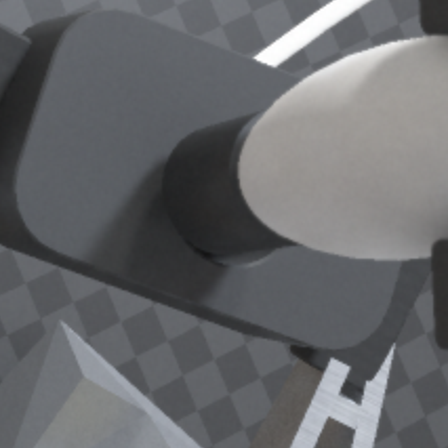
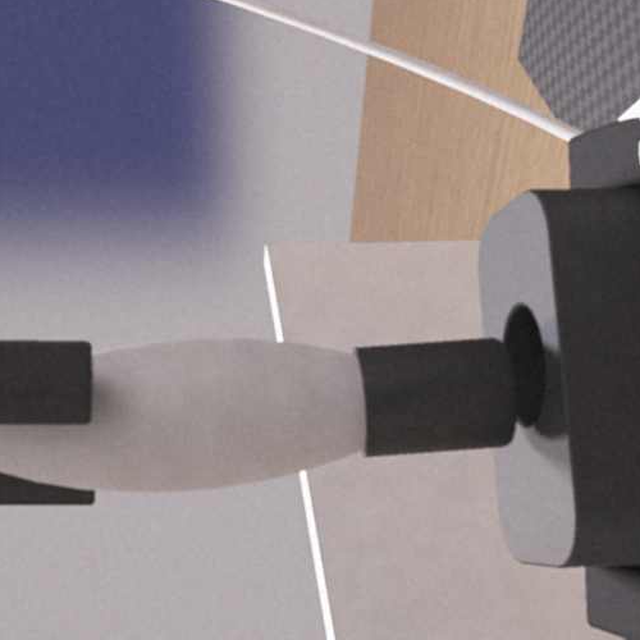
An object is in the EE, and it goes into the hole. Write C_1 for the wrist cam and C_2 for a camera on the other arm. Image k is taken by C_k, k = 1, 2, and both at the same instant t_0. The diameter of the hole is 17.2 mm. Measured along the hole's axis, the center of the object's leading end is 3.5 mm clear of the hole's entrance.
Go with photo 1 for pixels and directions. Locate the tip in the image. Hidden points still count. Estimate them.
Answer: (219, 190)
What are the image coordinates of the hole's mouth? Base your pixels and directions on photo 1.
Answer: (236, 194)
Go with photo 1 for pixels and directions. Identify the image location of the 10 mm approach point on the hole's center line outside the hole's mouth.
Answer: (271, 196)
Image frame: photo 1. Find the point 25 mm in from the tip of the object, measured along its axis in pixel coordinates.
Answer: (312, 170)
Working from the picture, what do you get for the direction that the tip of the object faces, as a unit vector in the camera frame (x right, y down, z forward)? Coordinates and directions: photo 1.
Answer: [-0.24, 0.20, 0.95]
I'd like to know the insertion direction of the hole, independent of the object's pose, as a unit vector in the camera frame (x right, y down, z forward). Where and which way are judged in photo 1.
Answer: [-0.24, 0.10, 0.96]
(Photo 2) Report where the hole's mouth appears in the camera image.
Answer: (522, 365)
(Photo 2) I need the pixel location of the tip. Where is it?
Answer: (503, 391)
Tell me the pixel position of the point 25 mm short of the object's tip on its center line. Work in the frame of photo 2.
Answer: (327, 404)
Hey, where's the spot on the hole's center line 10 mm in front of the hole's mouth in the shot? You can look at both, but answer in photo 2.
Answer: (454, 367)
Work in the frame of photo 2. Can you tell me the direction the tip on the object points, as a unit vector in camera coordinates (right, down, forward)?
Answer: [1.00, -0.07, 0.03]
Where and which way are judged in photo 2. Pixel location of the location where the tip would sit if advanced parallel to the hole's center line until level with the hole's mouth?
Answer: (526, 390)
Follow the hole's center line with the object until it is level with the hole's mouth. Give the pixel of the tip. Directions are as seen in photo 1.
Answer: (208, 189)
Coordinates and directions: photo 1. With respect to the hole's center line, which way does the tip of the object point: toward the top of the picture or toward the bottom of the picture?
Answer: Down
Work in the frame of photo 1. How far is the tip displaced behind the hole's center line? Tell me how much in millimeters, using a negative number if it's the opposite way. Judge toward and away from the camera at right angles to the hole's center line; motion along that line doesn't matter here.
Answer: -3.8
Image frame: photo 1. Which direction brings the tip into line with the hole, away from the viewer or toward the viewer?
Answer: Away
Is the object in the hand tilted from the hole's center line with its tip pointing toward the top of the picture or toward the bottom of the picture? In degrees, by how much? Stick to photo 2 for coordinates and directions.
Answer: Up, 2 deg
